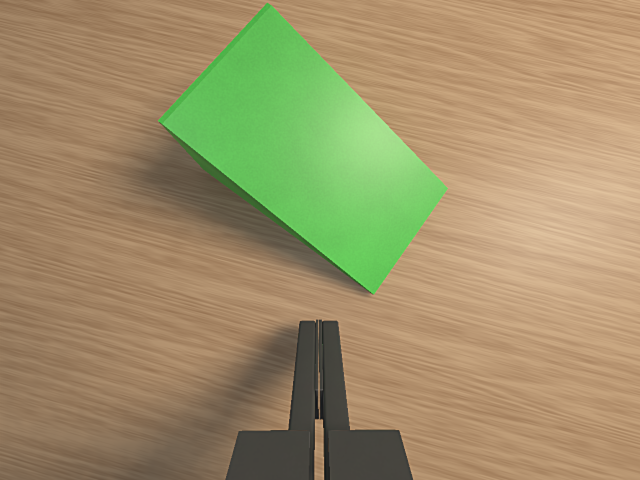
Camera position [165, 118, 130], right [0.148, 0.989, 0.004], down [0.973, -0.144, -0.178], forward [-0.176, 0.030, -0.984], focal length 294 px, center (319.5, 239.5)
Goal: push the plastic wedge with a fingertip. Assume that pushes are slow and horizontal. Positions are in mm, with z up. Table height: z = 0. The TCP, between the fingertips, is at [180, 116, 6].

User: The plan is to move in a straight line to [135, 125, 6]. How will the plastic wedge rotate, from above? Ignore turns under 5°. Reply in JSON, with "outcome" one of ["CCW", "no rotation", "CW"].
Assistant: {"outcome": "CCW"}

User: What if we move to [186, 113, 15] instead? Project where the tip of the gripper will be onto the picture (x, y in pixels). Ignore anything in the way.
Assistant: [311, 351]
